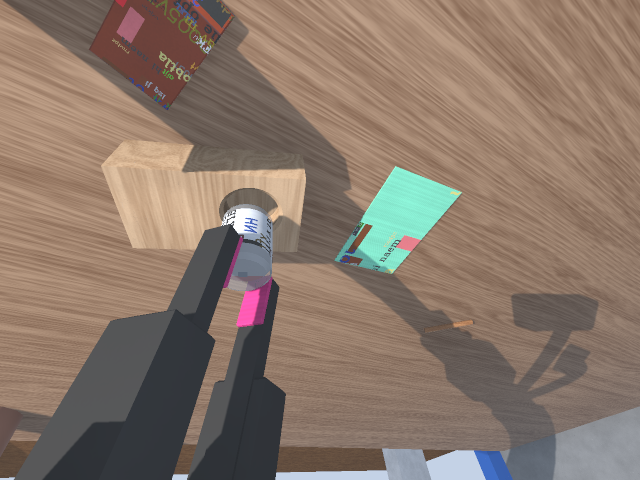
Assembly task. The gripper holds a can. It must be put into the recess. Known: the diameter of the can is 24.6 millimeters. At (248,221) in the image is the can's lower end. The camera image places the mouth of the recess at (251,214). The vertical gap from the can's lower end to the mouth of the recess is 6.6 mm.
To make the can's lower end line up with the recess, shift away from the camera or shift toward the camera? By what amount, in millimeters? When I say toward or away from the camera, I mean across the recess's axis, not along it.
0 mm

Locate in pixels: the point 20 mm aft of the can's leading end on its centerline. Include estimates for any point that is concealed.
(245,248)

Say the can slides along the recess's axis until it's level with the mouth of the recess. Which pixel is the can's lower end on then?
(249,213)

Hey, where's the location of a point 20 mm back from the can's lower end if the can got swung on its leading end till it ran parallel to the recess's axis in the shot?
(245,248)
